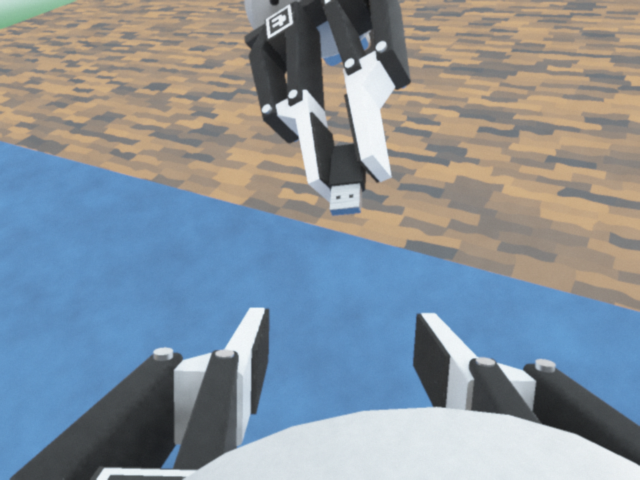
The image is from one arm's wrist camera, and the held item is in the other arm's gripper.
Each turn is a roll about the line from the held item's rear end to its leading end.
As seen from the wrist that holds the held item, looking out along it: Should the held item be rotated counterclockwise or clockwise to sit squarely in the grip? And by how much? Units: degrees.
clockwise, 16 deg
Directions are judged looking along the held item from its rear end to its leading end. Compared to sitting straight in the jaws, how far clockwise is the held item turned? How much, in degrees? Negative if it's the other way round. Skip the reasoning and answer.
-16
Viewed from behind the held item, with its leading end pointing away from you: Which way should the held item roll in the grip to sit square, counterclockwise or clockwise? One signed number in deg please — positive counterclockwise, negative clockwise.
-16
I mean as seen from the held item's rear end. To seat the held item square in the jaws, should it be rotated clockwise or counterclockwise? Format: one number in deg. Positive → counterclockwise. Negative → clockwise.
-16
